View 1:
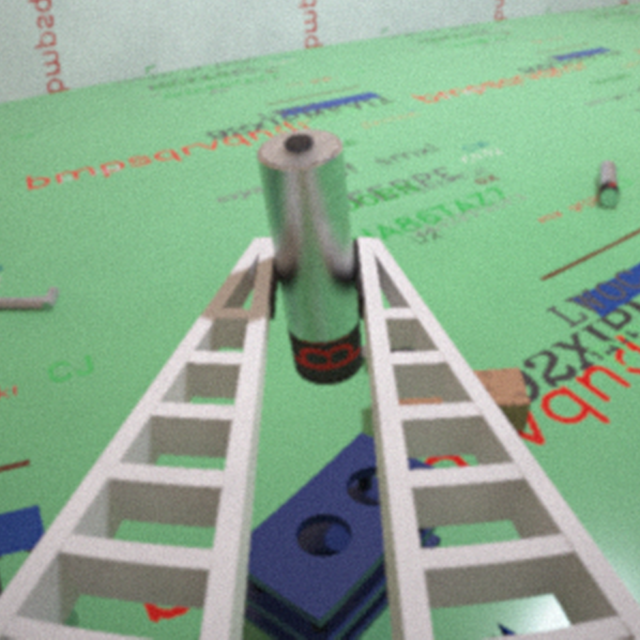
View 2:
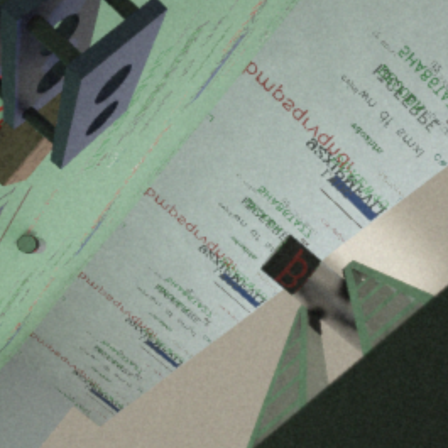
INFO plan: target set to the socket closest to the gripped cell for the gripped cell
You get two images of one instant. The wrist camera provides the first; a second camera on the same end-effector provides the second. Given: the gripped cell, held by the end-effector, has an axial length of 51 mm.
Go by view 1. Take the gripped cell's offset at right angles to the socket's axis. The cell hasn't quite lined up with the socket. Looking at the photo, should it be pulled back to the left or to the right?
It should be pulled back to the left.
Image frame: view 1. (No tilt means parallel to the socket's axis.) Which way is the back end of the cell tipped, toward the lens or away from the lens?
Toward the lens
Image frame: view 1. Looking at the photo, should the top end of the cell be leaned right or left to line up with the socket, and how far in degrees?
Right, 4°
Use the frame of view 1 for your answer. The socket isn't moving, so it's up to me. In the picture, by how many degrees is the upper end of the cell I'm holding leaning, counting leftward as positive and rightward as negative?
4°
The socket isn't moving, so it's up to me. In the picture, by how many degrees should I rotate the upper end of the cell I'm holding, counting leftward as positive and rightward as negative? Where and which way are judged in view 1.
-4°
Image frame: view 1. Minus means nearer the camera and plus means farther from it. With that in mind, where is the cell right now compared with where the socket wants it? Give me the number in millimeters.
-2.7 mm
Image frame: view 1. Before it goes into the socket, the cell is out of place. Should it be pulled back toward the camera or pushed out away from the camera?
Pushed out
